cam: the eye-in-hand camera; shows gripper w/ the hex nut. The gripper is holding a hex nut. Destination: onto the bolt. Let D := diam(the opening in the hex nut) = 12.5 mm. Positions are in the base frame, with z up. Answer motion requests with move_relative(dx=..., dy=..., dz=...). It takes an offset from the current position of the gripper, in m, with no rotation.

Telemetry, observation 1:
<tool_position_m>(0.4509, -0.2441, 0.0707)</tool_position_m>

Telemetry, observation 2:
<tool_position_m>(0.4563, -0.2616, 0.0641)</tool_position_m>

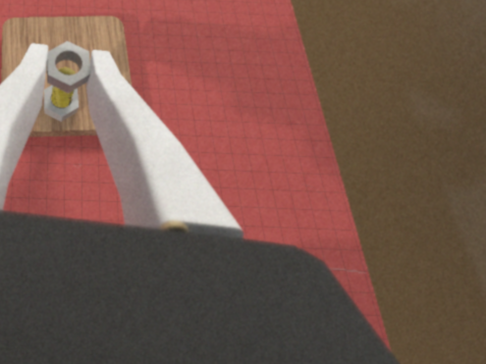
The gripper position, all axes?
(0.4563, -0.2616, 0.0641)
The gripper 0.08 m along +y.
move_relative(dx=0.0000, dy=0.0800, dz=0.0000)
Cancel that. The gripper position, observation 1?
(0.4509, -0.2441, 0.0707)
